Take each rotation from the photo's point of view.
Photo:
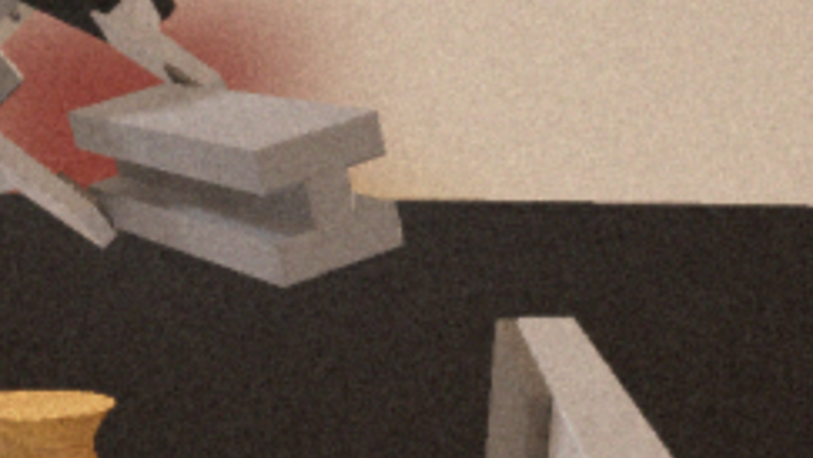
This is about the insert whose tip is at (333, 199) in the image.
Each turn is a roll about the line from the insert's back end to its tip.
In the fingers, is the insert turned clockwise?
yes
